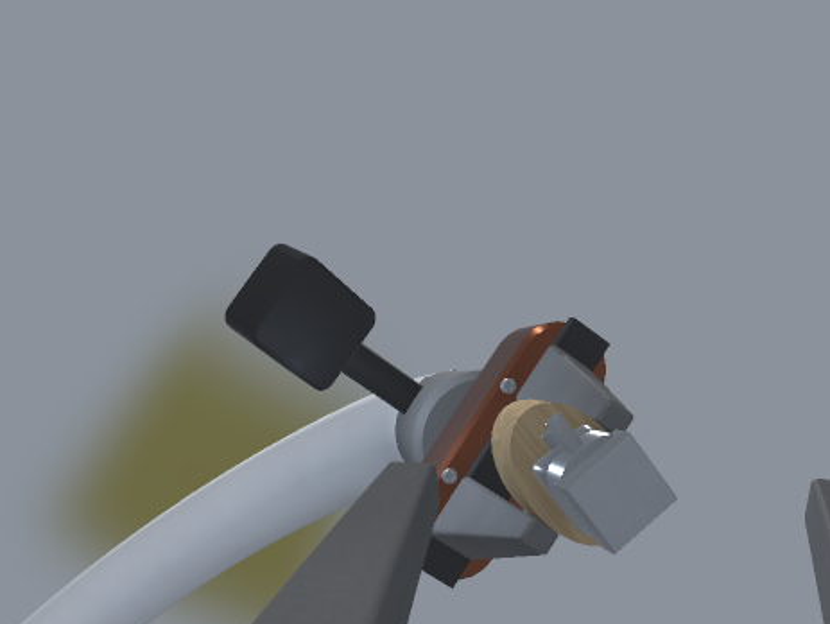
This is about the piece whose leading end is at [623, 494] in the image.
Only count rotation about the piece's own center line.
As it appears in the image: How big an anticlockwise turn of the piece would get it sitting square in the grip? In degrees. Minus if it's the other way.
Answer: 18

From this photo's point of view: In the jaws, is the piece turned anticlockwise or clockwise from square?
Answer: Clockwise

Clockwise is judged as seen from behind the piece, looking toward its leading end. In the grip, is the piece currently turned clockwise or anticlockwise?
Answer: Anticlockwise
